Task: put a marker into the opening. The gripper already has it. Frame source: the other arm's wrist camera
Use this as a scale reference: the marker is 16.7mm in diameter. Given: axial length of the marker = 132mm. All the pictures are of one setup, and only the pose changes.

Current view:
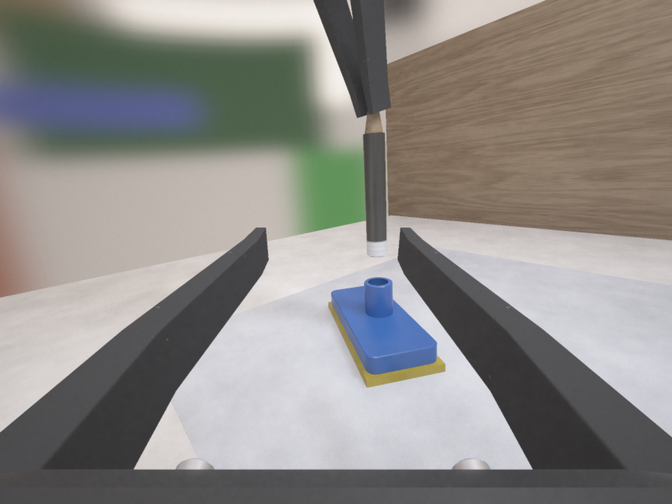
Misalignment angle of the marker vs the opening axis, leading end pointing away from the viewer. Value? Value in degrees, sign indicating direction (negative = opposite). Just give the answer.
0

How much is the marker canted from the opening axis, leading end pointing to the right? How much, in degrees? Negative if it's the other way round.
-1

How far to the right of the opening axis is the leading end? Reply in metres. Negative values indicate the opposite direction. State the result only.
-0.0001

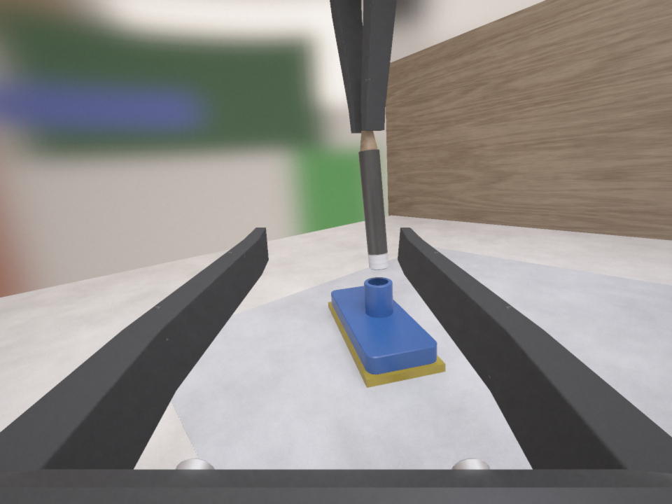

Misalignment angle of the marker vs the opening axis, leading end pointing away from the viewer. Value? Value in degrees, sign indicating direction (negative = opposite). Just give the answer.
-3

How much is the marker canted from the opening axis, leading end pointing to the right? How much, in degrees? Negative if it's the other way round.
3

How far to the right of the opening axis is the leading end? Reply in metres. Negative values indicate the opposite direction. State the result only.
0.0012

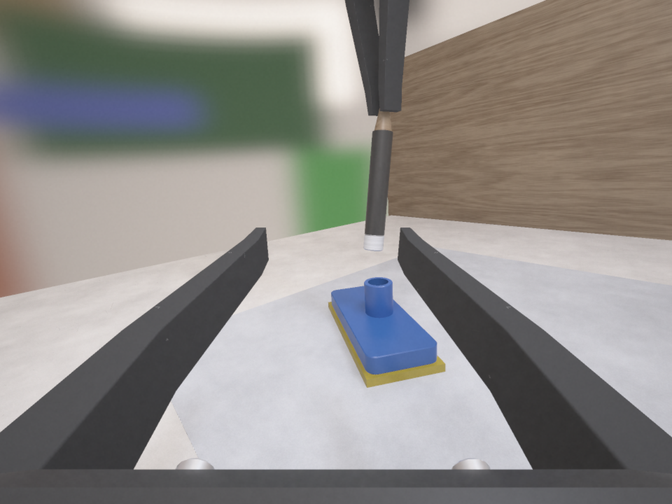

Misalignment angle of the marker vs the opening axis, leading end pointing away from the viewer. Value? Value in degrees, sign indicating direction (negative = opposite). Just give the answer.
-7

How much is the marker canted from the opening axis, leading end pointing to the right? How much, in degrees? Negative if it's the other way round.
-7

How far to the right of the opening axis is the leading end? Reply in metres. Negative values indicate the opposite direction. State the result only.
-0.0032

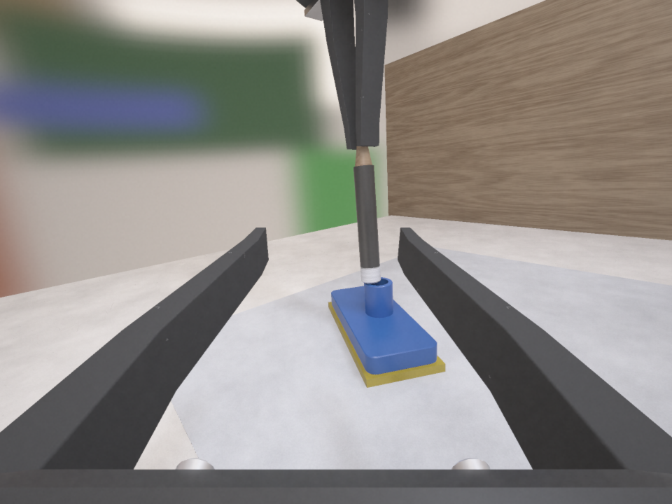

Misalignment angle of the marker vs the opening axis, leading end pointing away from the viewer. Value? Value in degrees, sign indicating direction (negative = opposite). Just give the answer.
-5

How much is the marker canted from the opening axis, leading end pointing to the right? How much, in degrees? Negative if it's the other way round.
1

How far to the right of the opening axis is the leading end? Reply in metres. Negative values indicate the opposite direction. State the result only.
-0.0059
